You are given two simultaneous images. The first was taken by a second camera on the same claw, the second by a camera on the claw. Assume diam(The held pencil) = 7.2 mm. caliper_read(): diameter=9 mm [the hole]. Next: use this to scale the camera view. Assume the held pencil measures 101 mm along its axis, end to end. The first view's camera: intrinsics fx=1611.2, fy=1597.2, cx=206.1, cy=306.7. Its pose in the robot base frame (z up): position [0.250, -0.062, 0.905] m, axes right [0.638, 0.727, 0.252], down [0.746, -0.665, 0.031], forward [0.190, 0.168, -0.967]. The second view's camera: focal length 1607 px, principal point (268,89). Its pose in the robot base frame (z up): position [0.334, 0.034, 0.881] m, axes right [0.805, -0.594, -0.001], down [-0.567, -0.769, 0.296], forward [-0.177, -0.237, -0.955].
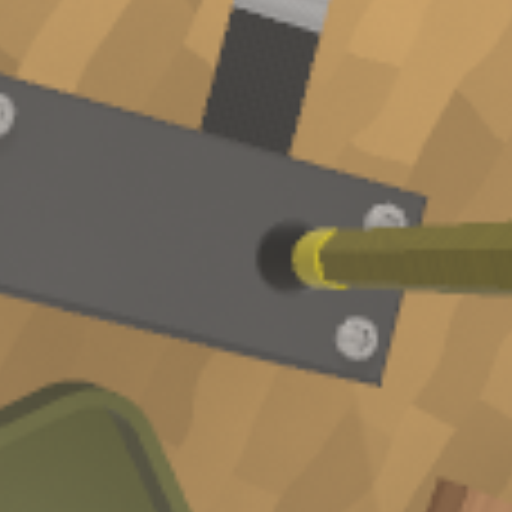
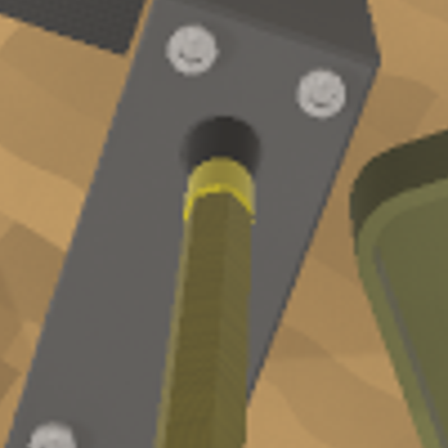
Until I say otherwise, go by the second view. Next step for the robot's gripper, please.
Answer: It's lined up and straight, so push it straight in.
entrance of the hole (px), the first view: (292,258)
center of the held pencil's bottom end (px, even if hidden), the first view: (317,258)
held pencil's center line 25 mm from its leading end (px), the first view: (390,259)
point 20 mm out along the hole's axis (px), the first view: (343,258)
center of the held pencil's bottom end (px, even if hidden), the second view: (221,186)
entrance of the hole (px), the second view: (223,154)
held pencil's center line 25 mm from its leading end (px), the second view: (213,278)
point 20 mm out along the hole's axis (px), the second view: (218,218)
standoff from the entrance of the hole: 10.5 mm
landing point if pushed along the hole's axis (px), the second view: (223,154)
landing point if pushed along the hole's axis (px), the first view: (292,258)
